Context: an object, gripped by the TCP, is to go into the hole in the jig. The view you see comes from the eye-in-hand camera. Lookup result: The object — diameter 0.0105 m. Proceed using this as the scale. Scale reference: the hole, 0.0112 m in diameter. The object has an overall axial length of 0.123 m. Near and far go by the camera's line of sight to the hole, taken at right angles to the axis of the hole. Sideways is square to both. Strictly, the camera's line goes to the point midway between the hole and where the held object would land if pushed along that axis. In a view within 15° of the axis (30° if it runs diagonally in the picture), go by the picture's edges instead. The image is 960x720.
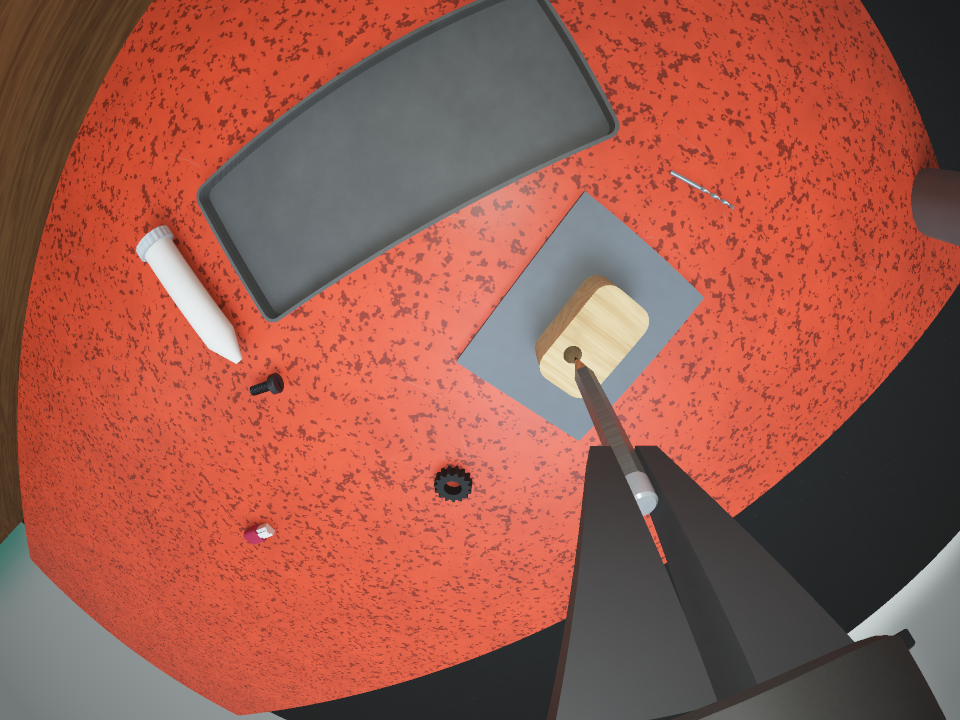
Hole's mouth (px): [572, 354]
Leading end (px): [575, 357]
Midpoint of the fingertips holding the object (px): [620, 454]
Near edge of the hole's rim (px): [568, 346]
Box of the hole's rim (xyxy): [563, 345, 582, 363]
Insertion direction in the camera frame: [0.02, -0.40, 0.92]
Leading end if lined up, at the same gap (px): [575, 359]
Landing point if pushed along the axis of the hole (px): [573, 352]
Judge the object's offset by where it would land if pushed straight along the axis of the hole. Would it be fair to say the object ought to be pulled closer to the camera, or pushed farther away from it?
pushed
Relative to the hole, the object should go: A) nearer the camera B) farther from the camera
B
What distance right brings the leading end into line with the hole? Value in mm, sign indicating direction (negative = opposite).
-1
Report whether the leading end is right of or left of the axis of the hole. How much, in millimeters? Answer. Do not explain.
Right, 1 mm
